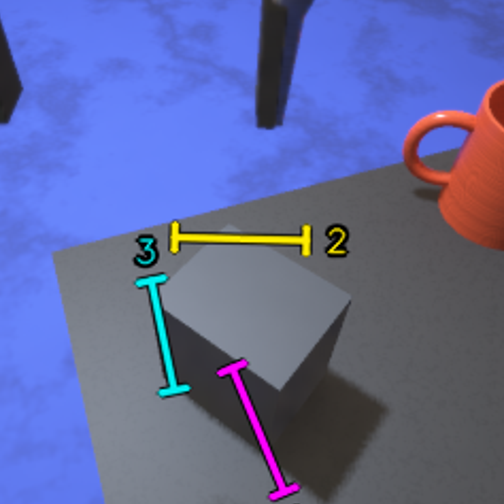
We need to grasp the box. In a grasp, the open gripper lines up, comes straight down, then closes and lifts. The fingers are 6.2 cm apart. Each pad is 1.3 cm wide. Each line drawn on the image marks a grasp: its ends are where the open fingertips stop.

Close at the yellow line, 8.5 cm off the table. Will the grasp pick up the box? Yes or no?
No
